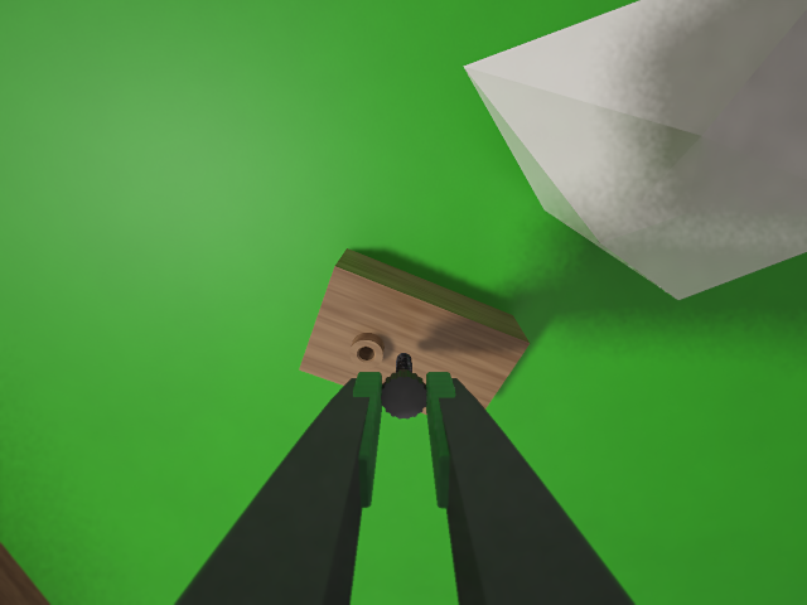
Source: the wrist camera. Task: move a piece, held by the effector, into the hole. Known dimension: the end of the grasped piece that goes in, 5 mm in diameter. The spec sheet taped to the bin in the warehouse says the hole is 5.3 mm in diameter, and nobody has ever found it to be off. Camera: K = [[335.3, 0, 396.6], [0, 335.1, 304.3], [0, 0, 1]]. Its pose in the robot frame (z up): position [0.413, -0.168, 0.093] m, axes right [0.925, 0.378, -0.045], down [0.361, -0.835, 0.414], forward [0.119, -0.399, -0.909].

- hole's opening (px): [366, 354]
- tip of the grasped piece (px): [404, 359]
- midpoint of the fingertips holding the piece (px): [404, 390]
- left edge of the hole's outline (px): [358, 353]
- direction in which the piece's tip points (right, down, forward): [0.02, -0.25, 0.97]
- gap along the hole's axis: 4 mm
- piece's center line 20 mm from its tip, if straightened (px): [402, 402]
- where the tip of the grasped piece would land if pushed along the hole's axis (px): [404, 352]
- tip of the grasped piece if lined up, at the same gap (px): [364, 361]
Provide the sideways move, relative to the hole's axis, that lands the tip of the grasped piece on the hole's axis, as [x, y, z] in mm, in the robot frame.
[-11.2, -5.8, 0.0]
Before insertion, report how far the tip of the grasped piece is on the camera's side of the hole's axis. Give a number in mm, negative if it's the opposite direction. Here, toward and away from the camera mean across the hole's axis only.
3
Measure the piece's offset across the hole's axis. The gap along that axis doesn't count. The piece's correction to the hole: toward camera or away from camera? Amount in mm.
Away from camera, 3 mm.
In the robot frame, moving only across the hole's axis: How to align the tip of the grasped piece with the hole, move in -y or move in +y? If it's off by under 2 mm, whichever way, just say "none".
-y
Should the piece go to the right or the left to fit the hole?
It should go to the left.
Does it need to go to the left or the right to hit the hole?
left
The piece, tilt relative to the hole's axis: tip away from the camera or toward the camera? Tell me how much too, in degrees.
away, 9.9°
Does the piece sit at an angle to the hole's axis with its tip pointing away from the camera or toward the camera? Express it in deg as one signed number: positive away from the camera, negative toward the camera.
9.9
